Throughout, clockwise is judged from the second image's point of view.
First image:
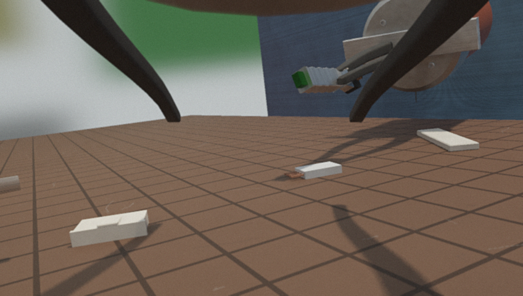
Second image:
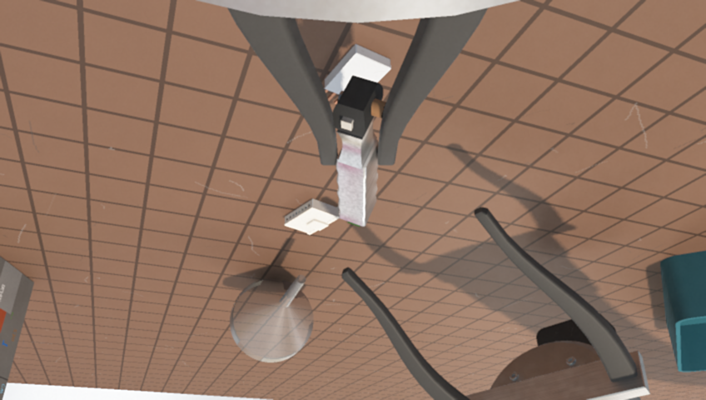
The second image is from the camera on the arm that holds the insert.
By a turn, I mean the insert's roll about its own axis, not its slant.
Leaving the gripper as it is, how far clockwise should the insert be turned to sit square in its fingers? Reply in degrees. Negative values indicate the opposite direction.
-22

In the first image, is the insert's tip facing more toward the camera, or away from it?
Toward

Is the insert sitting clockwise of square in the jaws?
Yes
